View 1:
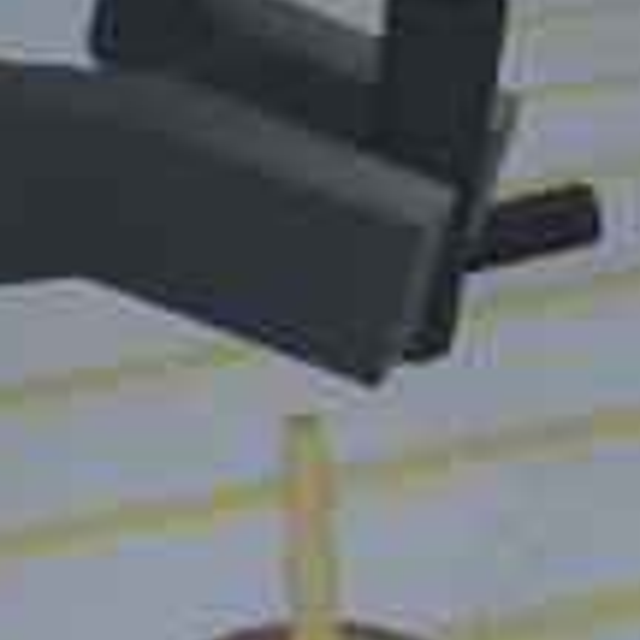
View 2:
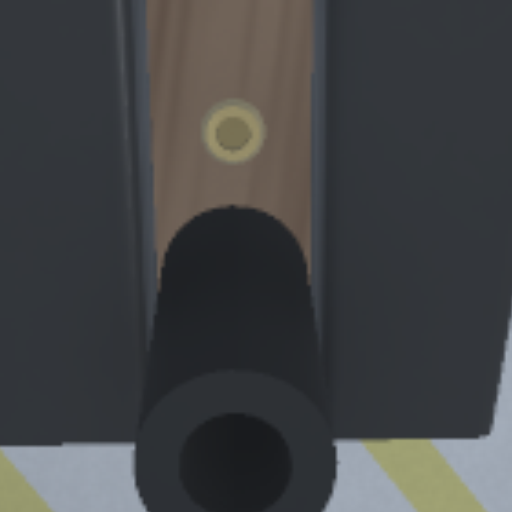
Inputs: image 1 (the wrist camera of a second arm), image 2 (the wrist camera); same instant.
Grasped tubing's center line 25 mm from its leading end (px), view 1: [444, 23]
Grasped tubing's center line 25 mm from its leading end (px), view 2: [235, 445]
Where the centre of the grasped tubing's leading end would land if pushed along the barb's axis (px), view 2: [234, 260]
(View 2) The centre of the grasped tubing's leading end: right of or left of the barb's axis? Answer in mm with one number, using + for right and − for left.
+0.1
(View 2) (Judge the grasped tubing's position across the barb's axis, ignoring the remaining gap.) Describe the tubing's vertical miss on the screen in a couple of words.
Too far down
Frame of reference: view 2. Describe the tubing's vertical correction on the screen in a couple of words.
Move it up
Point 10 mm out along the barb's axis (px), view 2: [233, 137]
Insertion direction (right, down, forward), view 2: [-0.01, -0.19, 0.98]
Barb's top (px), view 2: [233, 133]
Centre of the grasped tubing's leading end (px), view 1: [395, 335]
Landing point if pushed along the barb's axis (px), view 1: [400, 440]
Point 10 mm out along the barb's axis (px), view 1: [295, 305]
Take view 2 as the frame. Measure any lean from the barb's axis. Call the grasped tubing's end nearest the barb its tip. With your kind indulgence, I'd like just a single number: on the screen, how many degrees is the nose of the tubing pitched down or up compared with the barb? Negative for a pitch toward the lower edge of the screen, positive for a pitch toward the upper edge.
+10.2°
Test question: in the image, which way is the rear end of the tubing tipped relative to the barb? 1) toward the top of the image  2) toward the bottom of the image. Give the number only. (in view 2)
2
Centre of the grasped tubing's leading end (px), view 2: [234, 275]
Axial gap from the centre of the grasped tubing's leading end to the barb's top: 8.7 mm
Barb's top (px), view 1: [302, 423]
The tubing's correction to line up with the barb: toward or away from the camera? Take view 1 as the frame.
Away
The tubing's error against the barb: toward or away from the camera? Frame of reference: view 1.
Toward
